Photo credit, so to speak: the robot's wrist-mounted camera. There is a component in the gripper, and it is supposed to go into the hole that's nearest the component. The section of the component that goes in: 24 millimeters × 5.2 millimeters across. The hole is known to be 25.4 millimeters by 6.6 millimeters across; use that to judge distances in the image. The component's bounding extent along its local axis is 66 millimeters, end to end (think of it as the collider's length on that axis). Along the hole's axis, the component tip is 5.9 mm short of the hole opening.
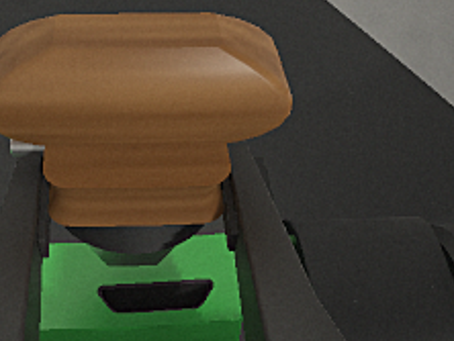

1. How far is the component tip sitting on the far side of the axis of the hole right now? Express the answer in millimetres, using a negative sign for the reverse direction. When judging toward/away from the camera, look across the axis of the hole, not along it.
7
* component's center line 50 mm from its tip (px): (135, 101)
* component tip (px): (132, 260)
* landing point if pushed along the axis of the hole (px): (133, 273)
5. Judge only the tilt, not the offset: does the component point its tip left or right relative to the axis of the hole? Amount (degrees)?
left, 3.8°
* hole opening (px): (156, 296)
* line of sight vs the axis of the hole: 29.3°
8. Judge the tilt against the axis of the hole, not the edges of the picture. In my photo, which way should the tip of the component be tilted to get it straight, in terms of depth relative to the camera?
Away from the camera
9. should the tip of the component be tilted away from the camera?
yes
